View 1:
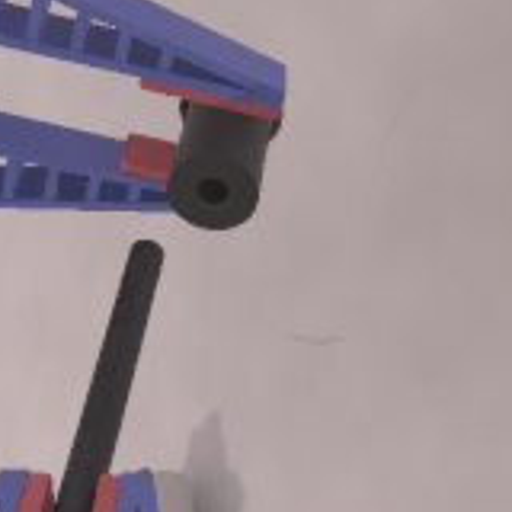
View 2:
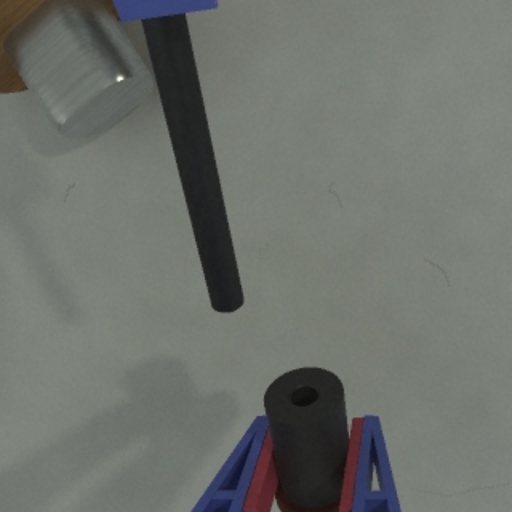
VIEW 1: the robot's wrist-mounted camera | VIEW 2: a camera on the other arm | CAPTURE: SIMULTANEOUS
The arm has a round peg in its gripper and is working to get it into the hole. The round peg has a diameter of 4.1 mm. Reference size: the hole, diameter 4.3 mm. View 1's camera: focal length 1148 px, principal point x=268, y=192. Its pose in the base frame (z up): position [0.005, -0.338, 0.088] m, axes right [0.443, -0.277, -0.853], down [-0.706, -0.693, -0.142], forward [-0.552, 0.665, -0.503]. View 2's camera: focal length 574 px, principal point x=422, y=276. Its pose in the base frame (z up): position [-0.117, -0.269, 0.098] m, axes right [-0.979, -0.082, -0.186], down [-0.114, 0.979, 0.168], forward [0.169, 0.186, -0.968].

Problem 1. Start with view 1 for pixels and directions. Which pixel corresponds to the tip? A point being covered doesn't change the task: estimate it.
x=148, y=250
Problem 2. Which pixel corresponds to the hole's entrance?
x=212, y=193
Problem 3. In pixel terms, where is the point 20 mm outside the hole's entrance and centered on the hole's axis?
x=191, y=288
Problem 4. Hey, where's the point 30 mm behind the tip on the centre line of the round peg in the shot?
x=94, y=445
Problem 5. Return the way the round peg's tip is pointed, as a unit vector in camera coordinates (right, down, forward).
[0.09, -0.58, 0.81]
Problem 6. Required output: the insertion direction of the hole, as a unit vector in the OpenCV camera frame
[0.09, -0.58, 0.81]
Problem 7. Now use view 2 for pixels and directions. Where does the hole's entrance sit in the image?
x=304, y=394
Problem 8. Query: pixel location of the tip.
x=228, y=305
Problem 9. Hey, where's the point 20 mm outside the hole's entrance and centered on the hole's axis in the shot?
x=287, y=293
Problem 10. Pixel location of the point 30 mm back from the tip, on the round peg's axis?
x=174, y=66
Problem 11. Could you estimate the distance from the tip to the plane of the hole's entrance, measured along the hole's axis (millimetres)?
22.4 mm
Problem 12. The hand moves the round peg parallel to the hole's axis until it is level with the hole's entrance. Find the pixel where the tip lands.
x=256, y=424
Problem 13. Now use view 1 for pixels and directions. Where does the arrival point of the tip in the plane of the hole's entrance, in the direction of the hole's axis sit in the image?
x=177, y=145
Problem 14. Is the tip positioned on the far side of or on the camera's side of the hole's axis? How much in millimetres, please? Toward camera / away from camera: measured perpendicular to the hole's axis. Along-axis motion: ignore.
Camera's side, 6.2 mm
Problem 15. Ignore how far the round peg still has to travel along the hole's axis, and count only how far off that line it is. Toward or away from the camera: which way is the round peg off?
Toward the camera
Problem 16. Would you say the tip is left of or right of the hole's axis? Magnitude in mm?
Left, 6.1 mm
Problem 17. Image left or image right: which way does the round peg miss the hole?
Image left
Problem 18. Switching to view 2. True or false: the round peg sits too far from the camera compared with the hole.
False
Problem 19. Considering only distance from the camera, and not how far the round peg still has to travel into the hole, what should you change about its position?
Move it farther from the camera
